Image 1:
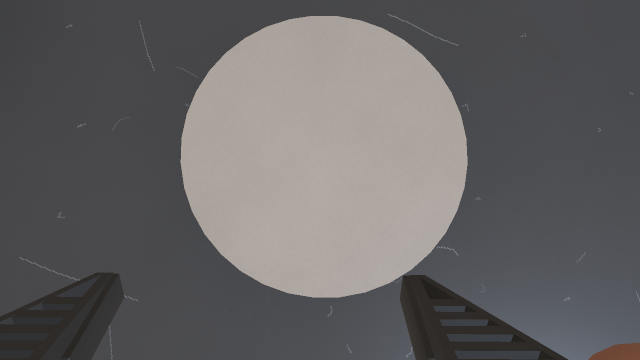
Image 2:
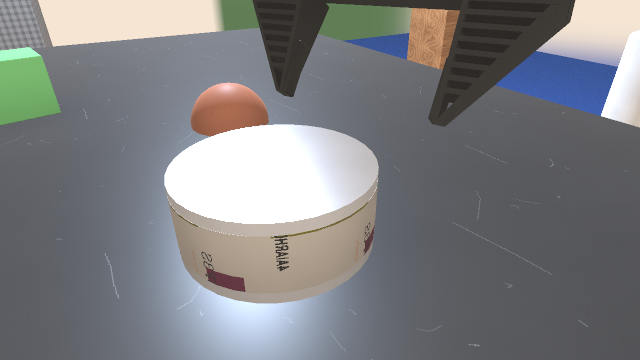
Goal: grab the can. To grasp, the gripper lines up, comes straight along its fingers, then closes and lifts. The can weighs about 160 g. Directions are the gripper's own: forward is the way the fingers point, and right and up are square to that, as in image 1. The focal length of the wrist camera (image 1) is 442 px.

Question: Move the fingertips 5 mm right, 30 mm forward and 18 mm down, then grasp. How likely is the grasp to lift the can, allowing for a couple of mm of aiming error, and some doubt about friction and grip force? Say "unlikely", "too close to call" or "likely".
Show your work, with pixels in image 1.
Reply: Open fingertips: [182, 266] and [394, 268]
Their height above the table: 16 mm
Way in: a finger hits the can at [398, 268].
Answer: unlikely

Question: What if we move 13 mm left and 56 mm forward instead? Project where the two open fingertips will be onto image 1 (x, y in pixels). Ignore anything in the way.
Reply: [143, 180] and [336, 183]

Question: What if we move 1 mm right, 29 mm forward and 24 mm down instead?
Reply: [171, 281] and [379, 283]
